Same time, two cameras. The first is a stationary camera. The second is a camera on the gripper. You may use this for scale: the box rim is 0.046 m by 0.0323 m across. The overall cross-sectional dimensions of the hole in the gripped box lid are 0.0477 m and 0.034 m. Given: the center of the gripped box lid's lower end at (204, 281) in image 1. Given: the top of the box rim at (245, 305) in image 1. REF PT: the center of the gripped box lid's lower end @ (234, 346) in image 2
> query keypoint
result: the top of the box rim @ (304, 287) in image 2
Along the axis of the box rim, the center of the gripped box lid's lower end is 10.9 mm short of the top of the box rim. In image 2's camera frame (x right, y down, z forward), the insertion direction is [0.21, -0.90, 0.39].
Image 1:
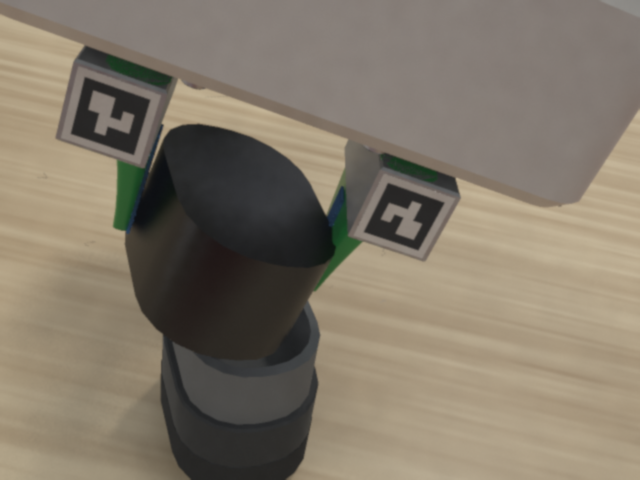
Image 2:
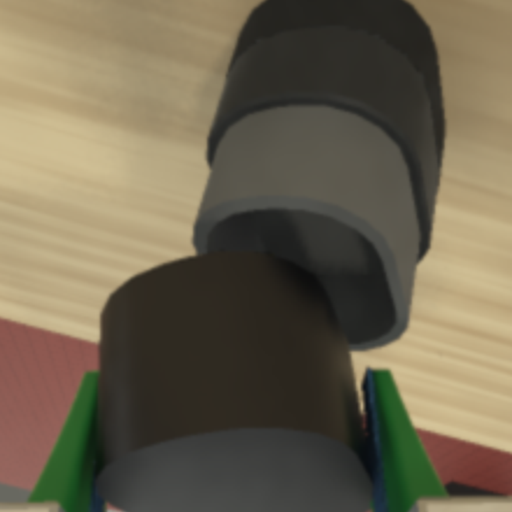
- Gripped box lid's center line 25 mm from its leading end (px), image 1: (246, 197)
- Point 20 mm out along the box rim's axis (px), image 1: (252, 243)
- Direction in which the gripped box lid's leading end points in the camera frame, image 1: [-0.43, 0.76, 0.49]
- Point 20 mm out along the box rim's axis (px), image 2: (281, 395)
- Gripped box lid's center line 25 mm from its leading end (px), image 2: (246, 486)
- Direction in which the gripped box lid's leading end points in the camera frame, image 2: [-0.09, -0.87, 0.49]
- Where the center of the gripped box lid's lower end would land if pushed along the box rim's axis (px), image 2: (248, 291)
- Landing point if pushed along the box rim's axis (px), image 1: (202, 314)

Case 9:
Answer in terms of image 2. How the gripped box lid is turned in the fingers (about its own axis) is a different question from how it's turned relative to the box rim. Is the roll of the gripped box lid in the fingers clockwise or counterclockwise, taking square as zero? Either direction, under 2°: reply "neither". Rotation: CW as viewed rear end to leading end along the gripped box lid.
Counterclockwise

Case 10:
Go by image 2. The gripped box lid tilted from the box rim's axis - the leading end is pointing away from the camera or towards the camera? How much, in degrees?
Away, 8°

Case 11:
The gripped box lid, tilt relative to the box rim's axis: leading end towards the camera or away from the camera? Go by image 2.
Away

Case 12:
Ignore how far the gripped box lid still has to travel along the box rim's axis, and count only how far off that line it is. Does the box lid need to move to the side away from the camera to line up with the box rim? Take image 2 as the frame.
No

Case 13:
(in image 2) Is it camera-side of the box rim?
No.

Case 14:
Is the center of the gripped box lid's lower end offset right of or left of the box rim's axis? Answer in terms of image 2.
Left

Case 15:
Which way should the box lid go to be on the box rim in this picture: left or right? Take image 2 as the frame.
right
